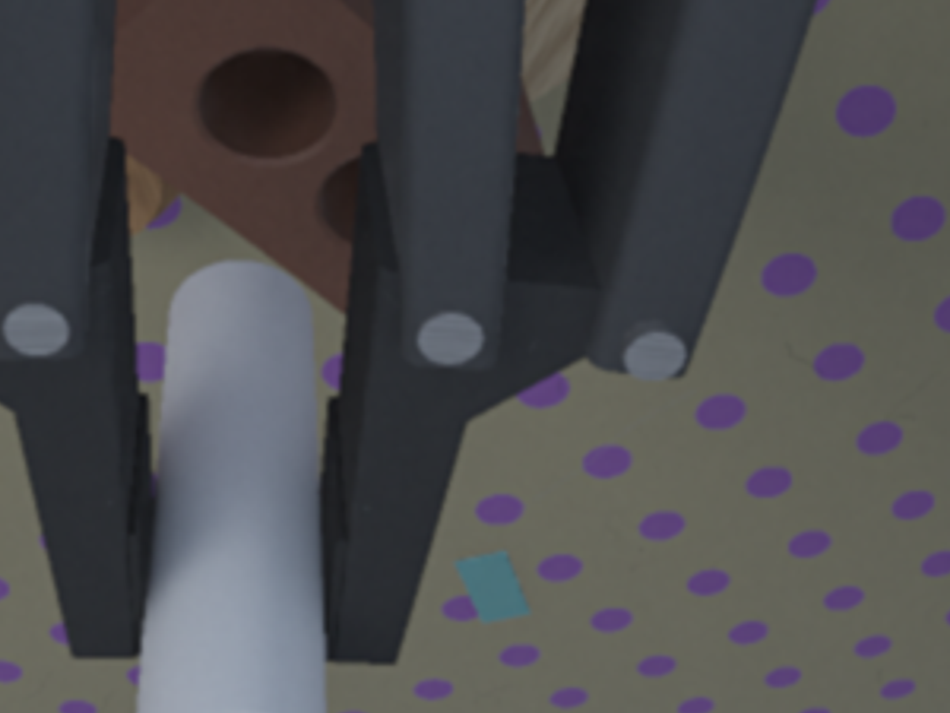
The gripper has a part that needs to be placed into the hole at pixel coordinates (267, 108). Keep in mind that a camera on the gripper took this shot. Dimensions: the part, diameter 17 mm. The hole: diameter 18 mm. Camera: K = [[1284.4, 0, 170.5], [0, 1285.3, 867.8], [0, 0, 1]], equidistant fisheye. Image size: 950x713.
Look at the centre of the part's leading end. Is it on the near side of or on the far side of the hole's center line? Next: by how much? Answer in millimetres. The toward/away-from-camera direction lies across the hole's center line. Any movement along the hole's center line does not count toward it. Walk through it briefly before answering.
Leading end at (241, 313), hole at (267, 108)
Gap along the axis ≈ 30.0 mm
Pushed straight in, it lands at (240, 170)
Its miss has a component of 62.0 px to the far side
Scale that way ≈ 5.94 px/mm
Offset = 62.0 / 5.94 = 10.4 mm
Answer: 10.4 mm to the far side

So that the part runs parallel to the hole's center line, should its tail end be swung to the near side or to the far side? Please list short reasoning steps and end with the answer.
Leading end at (241, 313)
50 mm back along its center line: (233, 630)
If it were straight, that would be at (240, 659)
The difference has a component of 27.2 px to the near side
At about 5.69 px/mm, that's 27.2 / 5.69 = 4.8 mm
Its tail end leans asin(4.8 / 50) = 6° that way, so its leading end points to the far side
Answer: Far side

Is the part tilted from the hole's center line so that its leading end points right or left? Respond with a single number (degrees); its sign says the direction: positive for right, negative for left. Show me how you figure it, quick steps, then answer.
Leading end at (241, 313)
50 mm back along its center line: (233, 630)
If it were straight, that would be at (240, 659)
The difference has a component of 5.5 px left
At about 10.42 px/mm, that's 5.5 / 10.42 = 0.5 mm
Its tail end leans asin(0.5 / 50) = 1° that way, so its leading end points right
Answer: 1
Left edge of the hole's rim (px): (198, 109)
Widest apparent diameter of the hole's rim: 139 px
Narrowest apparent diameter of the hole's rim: 110 px
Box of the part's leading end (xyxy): [177, 262, 304, 361]
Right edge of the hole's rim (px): (337, 109)
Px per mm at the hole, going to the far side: 6.1
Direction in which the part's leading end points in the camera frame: [0.05, -0.88, 0.48]
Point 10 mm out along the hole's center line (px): (269, 150)
